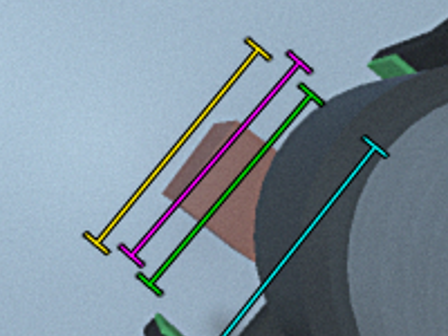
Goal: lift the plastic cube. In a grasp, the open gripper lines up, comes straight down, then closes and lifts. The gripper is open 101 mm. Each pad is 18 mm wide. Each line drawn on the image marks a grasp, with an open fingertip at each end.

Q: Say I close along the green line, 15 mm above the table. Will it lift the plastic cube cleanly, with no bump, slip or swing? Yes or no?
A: Yes
